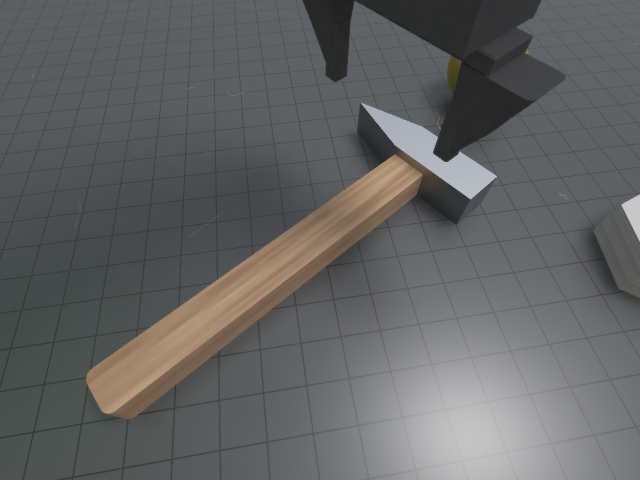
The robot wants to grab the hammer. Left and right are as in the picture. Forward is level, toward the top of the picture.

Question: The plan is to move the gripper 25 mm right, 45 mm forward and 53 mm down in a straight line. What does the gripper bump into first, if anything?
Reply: The hammer
